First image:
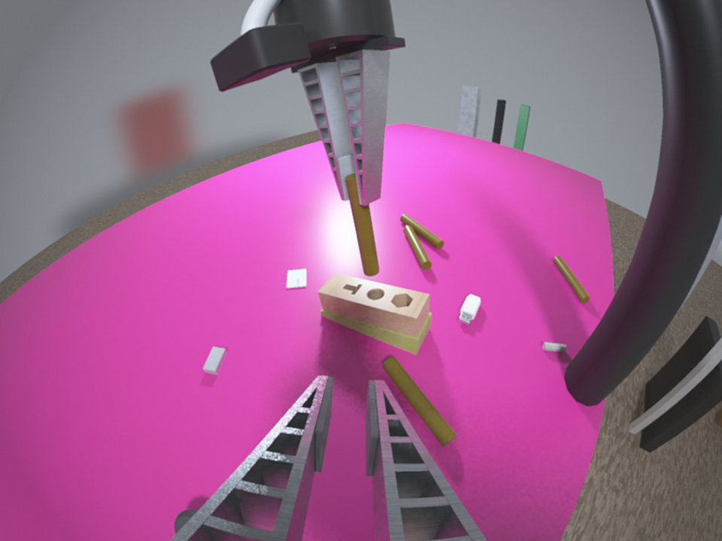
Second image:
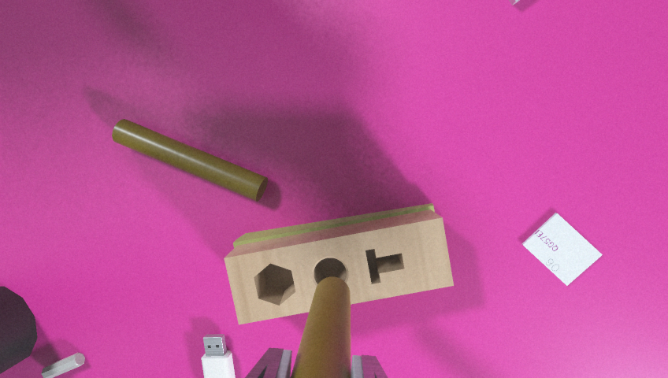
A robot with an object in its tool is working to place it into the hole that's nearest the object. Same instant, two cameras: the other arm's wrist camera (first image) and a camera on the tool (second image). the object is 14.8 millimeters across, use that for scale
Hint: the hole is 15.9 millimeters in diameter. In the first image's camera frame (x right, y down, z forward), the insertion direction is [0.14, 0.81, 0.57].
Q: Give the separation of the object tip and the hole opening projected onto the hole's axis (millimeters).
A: 26.0 mm
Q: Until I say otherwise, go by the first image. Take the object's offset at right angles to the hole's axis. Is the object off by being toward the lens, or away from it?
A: Away from the lens, 1.3 mm.
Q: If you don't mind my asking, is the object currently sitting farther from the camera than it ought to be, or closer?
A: farther
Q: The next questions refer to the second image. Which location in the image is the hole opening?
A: (330, 274)
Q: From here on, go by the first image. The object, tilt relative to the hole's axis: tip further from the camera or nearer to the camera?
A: Further
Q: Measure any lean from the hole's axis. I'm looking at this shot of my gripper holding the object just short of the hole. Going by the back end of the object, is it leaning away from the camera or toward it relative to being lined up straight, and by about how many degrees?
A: Toward the camera, 4°
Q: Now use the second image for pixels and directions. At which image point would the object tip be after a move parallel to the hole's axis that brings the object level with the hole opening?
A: (333, 275)
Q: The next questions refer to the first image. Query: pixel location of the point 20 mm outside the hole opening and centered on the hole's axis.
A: (373, 277)
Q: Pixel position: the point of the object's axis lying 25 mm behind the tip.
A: (367, 248)
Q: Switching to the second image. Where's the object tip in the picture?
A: (332, 294)
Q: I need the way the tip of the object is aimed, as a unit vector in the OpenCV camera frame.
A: [0.03, -0.04, 1.00]
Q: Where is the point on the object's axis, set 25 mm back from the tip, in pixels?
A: (329, 314)
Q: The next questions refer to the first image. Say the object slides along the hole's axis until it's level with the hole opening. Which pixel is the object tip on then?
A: (374, 293)
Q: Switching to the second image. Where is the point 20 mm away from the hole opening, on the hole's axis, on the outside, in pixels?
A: (329, 288)
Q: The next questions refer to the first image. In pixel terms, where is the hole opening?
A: (375, 293)
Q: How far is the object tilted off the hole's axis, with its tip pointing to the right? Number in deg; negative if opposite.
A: 1
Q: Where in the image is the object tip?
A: (371, 271)
